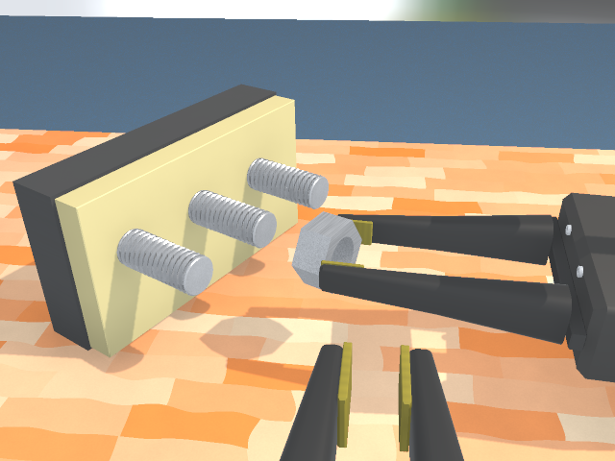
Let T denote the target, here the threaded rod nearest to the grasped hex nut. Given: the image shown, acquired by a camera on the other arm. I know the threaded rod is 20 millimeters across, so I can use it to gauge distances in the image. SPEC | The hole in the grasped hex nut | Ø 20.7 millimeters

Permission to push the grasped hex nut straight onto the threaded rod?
Yes. It's lined up and straight, so guide it straight on.
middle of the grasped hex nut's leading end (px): [313, 247]
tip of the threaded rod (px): [265, 230]
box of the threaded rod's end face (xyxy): [254, 213, 276, 247]
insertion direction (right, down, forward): [-0.82, -0.29, 0.50]
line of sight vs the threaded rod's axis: 56.6 deg
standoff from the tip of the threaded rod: 29.4 mm
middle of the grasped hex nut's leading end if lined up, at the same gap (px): [312, 247]
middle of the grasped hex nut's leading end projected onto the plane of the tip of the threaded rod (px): [266, 230]
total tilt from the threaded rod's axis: 1.0 deg
